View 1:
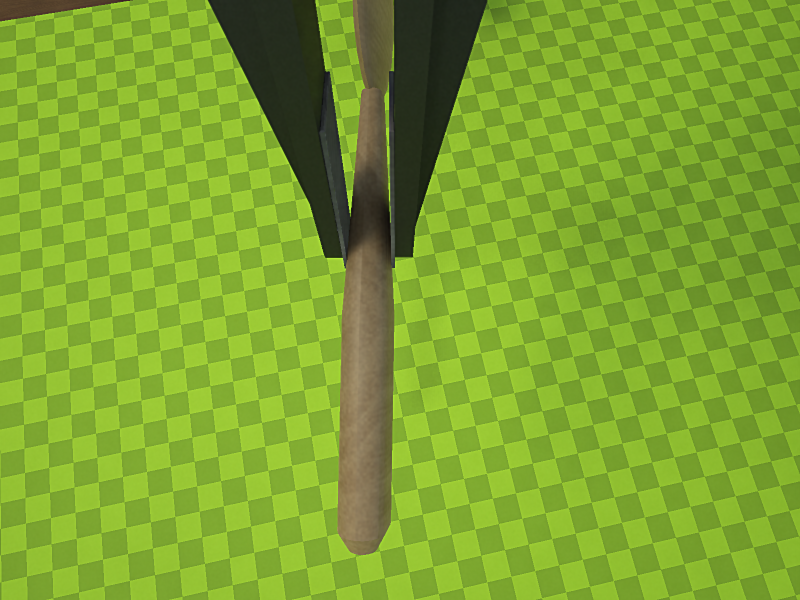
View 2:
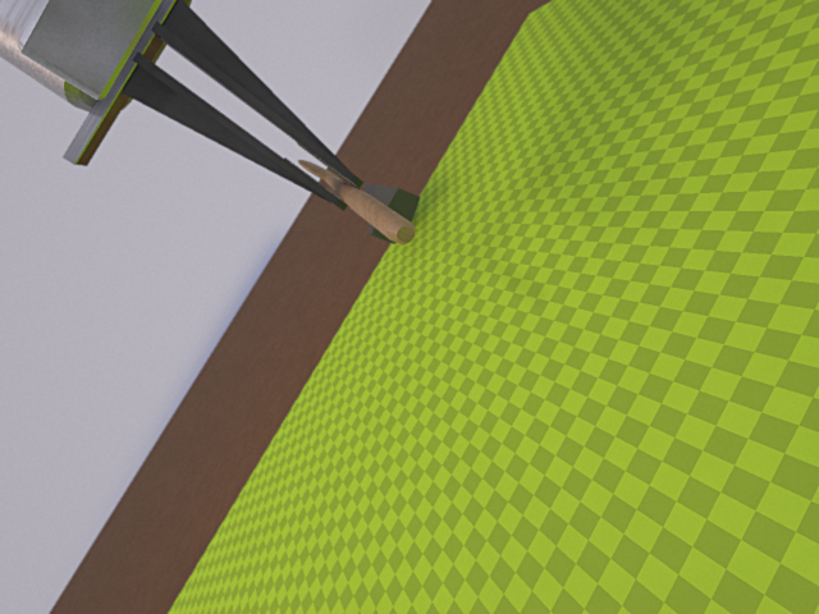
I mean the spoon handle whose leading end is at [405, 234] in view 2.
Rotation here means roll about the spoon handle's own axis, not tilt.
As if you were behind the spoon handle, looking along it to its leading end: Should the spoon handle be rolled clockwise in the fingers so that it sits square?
no
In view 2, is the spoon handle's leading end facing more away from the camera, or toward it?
toward
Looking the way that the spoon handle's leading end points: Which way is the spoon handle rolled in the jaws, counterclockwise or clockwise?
clockwise
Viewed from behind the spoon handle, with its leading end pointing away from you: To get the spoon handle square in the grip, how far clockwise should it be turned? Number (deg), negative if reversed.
-12
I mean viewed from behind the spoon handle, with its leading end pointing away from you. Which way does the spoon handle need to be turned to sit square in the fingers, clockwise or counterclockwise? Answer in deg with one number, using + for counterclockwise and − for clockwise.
12
